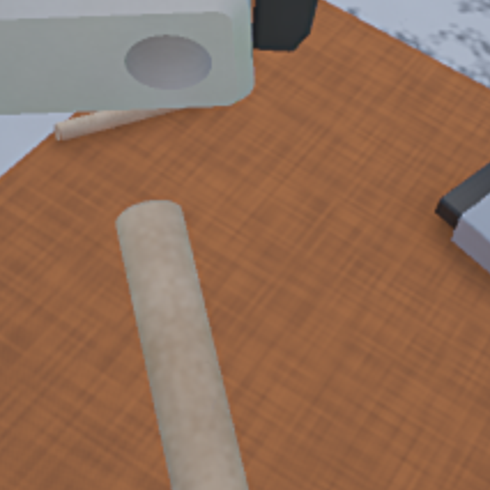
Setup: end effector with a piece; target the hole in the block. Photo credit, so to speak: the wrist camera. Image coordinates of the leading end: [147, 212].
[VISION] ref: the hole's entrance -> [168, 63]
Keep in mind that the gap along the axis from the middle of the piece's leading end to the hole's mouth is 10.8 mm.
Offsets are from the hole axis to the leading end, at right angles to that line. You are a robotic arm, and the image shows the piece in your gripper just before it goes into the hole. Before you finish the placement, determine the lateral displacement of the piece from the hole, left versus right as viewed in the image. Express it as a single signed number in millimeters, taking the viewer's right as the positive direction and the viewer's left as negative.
-1.5 mm
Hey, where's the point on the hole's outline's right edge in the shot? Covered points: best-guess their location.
[211, 64]
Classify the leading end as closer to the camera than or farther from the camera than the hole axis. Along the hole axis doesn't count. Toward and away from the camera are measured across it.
farther
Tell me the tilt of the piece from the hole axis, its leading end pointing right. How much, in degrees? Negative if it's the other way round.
-13.3
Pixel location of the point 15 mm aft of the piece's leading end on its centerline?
[183, 369]
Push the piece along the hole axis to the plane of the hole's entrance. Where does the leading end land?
[151, 117]
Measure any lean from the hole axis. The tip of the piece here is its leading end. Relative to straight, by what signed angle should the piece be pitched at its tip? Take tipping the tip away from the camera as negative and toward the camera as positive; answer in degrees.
-9.1°
